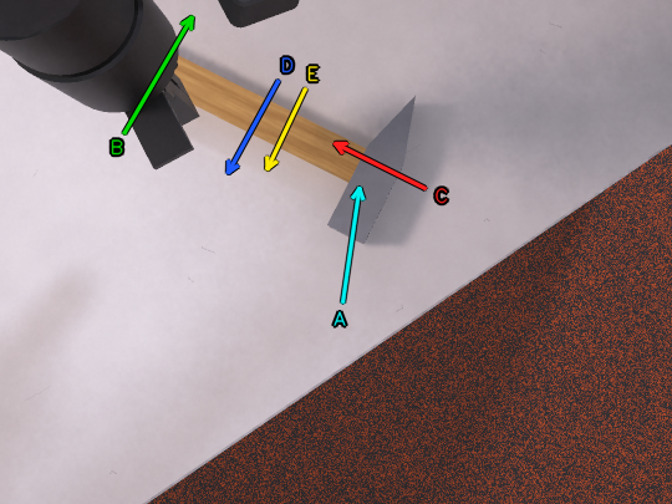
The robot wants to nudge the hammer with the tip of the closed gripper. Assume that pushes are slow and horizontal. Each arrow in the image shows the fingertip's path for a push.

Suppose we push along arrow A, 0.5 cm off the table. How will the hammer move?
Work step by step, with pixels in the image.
The push goes from (342, 302) to (359, 188).
In the image, it goes mostly up.
The center of mass is at (359, 171).
The push's line passes through the center of mass.
Pushing up, through the center of mass, slides it with almost no turn.
Answer: It slides along with almost no turn.
